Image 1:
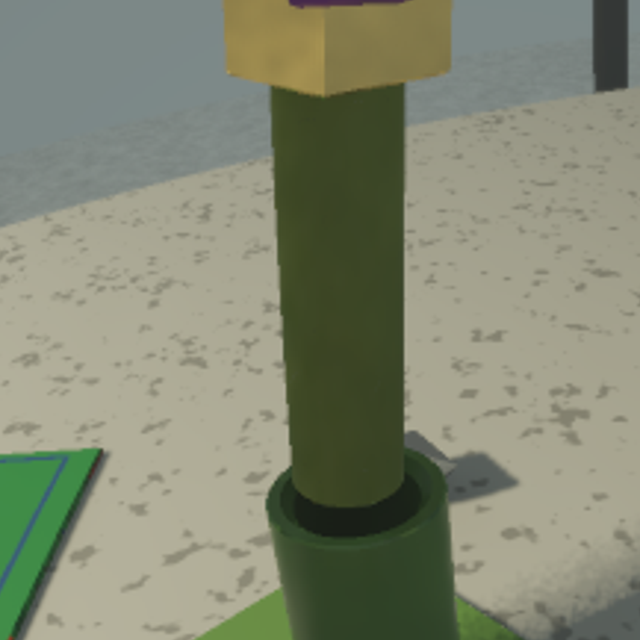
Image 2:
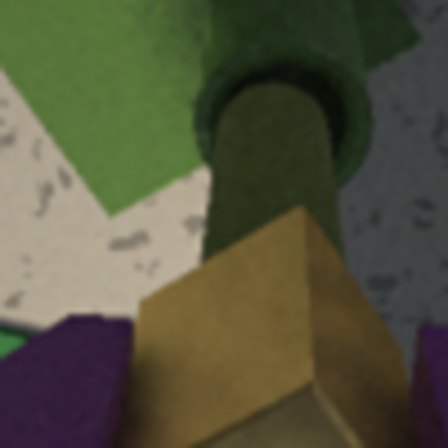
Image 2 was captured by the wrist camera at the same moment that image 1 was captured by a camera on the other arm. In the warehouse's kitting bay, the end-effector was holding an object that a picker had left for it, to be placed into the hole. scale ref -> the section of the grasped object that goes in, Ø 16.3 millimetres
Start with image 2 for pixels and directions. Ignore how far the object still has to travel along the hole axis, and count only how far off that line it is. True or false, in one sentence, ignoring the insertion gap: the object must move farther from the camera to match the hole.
False, it must not move farther from the camera.
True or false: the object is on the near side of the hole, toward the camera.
False
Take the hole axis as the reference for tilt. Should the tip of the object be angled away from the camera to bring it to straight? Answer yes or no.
no
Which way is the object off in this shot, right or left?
It's off to the left.
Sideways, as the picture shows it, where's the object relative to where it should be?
Too far left
